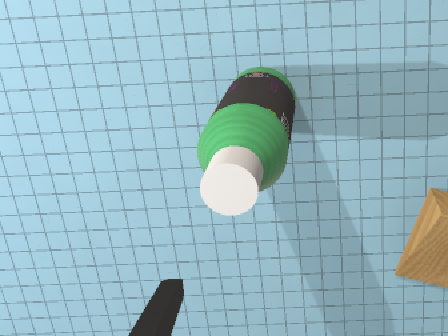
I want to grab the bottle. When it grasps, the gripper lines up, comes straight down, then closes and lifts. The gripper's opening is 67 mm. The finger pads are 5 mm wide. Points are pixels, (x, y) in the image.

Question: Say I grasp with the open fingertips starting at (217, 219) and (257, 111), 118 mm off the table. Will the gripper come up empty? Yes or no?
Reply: No
